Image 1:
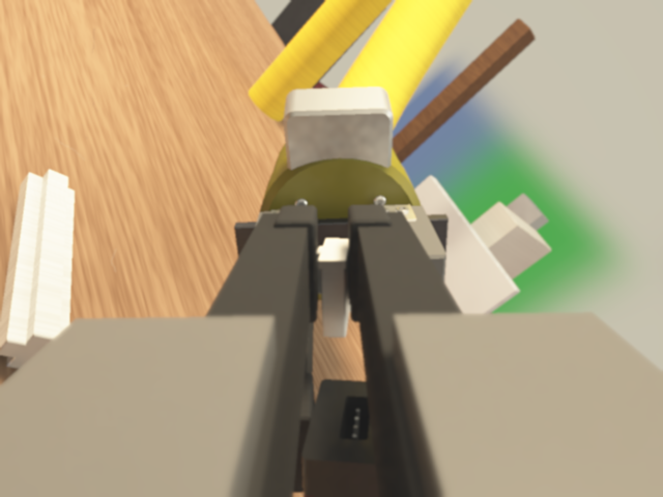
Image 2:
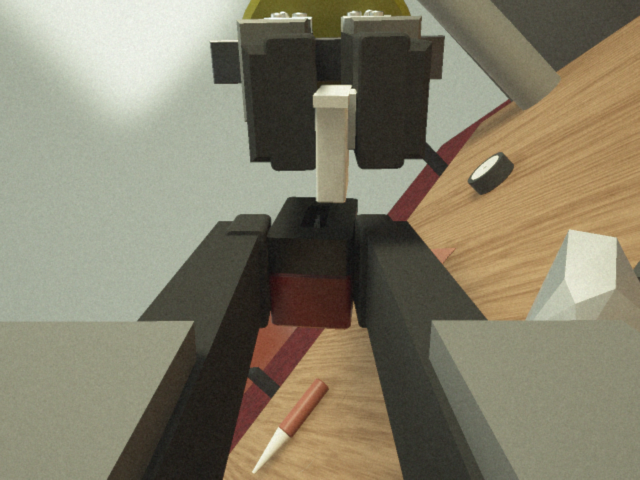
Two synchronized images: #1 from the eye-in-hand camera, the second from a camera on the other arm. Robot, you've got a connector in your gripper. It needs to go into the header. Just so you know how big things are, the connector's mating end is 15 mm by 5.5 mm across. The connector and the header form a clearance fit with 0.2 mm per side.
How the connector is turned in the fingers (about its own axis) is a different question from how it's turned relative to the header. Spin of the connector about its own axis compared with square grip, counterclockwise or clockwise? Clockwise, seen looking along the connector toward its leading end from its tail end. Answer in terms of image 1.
clockwise
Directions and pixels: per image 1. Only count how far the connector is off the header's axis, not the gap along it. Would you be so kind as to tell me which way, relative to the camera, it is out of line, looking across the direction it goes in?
Away from the camera
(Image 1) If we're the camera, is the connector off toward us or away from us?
away from us
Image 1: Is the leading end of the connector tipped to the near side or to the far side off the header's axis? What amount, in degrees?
0°
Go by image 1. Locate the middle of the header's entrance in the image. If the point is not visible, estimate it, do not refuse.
[356, 416]
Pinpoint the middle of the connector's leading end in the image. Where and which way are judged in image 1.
[336, 323]
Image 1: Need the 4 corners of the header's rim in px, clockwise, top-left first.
[346, 395], [371, 397], [367, 440], [338, 438]
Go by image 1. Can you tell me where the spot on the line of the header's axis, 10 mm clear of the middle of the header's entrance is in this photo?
[356, 376]
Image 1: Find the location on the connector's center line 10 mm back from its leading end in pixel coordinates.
[335, 286]
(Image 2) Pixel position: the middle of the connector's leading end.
[333, 191]
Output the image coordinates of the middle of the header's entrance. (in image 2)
[316, 215]
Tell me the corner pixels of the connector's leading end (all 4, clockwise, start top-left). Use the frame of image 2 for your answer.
[323, 180], [348, 180], [345, 203], [316, 202]
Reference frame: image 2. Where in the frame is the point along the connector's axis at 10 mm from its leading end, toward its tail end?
[333, 141]
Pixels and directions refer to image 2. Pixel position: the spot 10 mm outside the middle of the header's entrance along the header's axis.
[315, 177]
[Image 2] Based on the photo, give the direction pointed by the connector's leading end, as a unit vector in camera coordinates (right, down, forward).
[0.01, 0.92, 0.39]
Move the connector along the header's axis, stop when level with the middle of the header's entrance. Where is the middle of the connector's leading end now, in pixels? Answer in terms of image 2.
[333, 248]
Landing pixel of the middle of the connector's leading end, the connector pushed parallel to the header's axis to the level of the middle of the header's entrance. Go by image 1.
[337, 369]
